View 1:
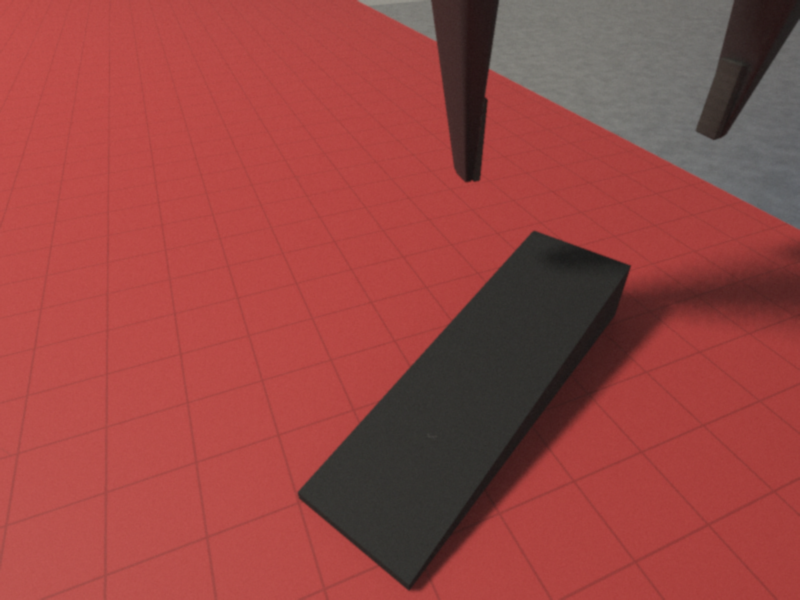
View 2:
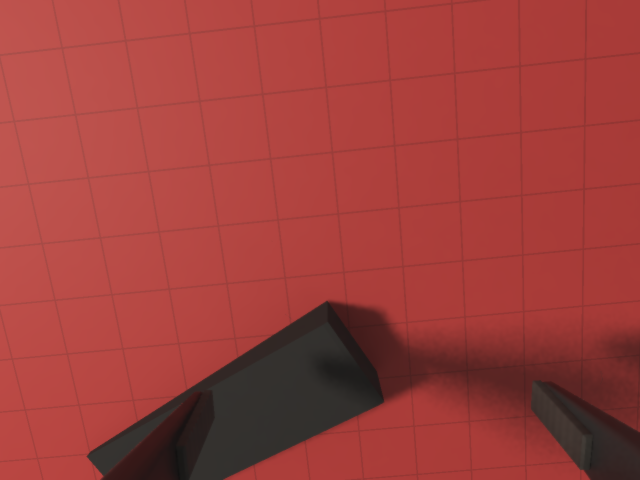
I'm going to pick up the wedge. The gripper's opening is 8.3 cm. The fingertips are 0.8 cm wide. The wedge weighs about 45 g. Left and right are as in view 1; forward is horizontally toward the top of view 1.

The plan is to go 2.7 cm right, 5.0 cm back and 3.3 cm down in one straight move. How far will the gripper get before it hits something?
All the way
